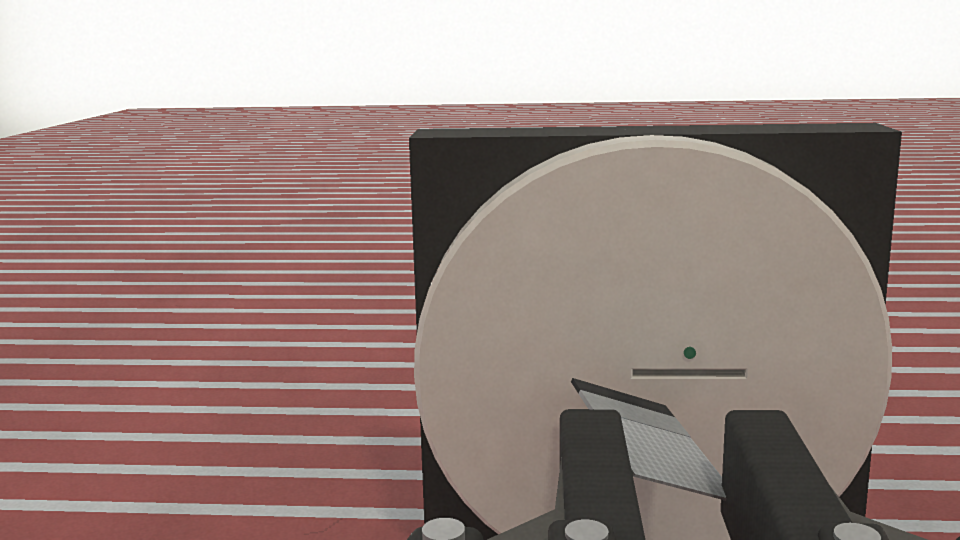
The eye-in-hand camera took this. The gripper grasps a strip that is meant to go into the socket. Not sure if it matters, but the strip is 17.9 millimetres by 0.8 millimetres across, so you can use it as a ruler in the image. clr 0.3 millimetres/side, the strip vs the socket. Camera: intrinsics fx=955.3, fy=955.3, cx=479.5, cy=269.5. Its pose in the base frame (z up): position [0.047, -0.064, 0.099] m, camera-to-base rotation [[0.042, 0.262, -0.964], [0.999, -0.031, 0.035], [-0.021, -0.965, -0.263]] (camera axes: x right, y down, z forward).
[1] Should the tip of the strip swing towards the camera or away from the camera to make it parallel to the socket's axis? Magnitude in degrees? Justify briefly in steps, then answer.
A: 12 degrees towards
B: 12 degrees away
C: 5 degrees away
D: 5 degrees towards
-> Tip at [618, 393]
20 mm back along its center line: [668, 461]
If it were straight, that would be at [630, 448]
The difference has a component of 25.4 px away from the camera
At about 6.41 px/mm, that's 25.4 / 6.41 = 4.0 mm
Its back end leans asin(4.0 / 20) = 12° that way, so its tip points towards the camera
Answer: B
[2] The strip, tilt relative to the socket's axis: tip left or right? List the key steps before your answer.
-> Tip at [618, 393]
20 mm back along its center line: [668, 461]
If it were straight, that would be at [630, 448]
The difference has a component of 32.2 px right
At about 7.03 px/mm, that's 32.2 / 7.03 = 4.6 mm
Its back end leans asin(4.6 / 20) = 13° that way, so its tip points left
Answer: Left
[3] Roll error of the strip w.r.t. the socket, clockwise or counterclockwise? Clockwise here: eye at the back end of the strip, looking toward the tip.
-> Clockwise
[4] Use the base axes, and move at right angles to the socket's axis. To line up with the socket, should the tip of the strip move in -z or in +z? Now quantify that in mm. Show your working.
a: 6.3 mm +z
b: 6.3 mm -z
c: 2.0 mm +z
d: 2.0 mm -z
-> Move right ≈ 11.8 mm, along [0.10, 0.95, 0.30]
Move away from the camera ≈ 1.6 mm, along [0.03, 0.30, -0.95]
z: 11.8 × 0.3 + 1.6 × -0.95 = 2.0 mm
Answer: c
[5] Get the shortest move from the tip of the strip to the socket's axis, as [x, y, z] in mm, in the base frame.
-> [1.2, 11.7, 2.0]
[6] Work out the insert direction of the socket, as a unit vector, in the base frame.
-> [-0.99, 0.10, 0.00]
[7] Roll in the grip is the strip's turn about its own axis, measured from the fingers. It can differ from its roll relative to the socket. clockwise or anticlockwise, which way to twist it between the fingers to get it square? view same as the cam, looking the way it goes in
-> anticlockwise
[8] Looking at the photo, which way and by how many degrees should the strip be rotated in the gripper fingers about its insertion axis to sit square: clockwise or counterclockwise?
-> counterclockwise, 25°
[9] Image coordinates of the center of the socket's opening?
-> [688, 373]
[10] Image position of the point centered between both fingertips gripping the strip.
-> [670, 462]
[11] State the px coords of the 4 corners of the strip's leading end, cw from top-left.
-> [572, 377], [665, 405], [663, 408], [570, 381]
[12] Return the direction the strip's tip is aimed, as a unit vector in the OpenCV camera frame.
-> [-0.22, -0.37, 0.90]
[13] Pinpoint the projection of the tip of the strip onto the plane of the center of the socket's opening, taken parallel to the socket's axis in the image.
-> [617, 384]
